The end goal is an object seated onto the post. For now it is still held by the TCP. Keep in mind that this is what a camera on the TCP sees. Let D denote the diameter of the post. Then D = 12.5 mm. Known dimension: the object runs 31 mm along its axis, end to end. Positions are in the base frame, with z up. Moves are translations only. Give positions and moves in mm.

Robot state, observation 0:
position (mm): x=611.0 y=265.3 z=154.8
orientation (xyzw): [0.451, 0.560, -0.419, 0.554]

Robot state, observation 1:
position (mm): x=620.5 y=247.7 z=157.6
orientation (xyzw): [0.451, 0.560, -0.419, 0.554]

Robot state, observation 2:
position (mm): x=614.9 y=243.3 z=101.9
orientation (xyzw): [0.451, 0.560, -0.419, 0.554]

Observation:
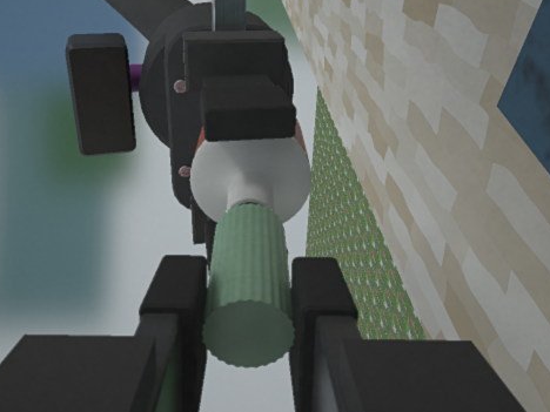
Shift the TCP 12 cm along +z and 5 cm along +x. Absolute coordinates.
x=664.9 y=243.3 z=221.9
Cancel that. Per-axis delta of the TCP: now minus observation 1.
x=-5.6 y=-4.4 z=-55.7
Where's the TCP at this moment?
x=614.9 y=243.3 z=101.9
